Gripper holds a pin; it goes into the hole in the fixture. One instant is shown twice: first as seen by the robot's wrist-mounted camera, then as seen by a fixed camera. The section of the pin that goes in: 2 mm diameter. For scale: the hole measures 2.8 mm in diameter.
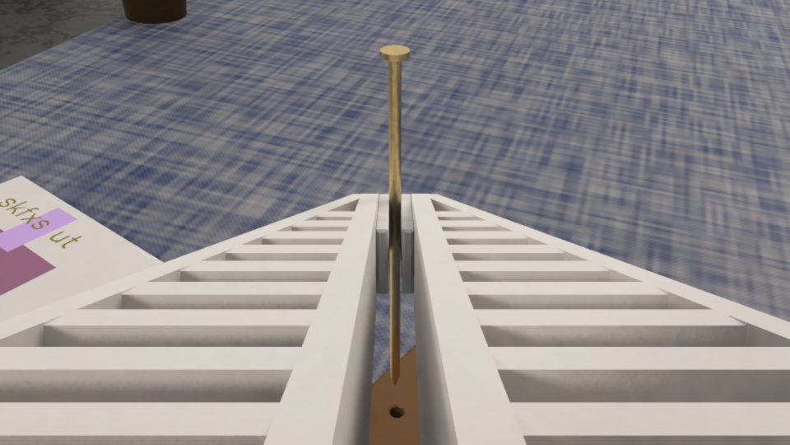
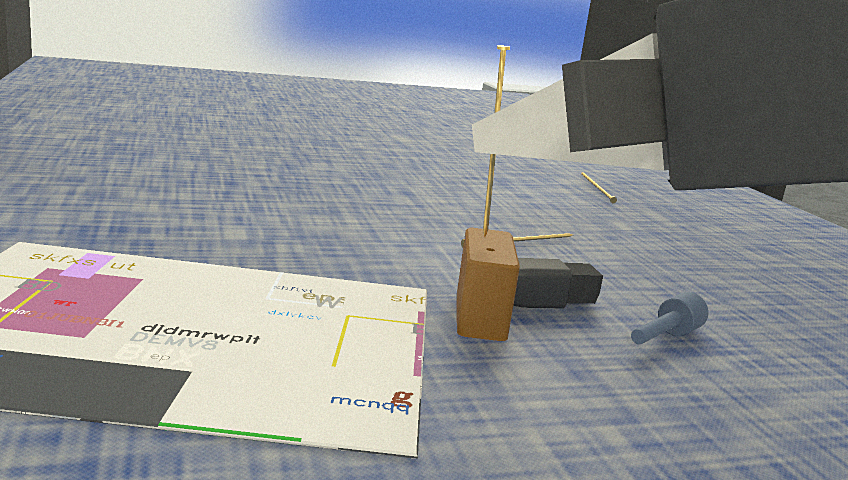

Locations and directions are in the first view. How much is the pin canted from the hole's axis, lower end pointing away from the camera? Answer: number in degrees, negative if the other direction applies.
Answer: -1

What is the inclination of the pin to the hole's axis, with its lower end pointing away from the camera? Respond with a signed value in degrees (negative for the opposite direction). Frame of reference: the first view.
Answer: -1

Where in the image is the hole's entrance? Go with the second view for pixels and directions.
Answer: [490, 249]

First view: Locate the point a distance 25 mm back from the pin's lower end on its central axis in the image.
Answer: [394, 288]

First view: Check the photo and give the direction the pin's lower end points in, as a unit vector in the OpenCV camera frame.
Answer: [0.00, 0.84, 0.54]

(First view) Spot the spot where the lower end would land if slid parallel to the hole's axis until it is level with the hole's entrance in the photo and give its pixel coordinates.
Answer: [394, 397]

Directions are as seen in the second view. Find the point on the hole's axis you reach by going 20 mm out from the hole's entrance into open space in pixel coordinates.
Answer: [498, 198]

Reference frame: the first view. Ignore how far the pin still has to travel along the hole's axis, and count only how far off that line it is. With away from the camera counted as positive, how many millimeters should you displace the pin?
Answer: -3.6 mm

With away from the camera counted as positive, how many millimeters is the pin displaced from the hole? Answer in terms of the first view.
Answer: 3.6 mm

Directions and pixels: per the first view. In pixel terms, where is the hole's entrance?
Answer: [396, 411]

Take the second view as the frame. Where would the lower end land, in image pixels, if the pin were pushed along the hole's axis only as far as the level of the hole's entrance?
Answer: [483, 246]

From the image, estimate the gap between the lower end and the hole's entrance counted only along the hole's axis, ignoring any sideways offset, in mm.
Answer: 3.7 mm

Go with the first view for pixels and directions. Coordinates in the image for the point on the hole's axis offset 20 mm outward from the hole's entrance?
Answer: [402, 338]

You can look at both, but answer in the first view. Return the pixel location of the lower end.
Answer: [394, 385]

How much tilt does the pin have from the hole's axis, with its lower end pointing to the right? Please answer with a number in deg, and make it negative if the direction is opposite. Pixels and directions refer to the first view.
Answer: +3

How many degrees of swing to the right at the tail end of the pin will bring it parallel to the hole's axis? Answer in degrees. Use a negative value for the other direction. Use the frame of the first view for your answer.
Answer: +3

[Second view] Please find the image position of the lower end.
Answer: [484, 237]

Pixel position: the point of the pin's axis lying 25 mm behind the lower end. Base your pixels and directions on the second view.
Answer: [491, 173]

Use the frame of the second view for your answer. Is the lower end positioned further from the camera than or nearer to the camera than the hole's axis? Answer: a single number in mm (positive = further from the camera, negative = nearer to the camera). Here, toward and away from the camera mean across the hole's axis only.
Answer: +2.3

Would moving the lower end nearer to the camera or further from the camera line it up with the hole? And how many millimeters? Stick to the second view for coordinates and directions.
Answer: nearer, 2.3 mm
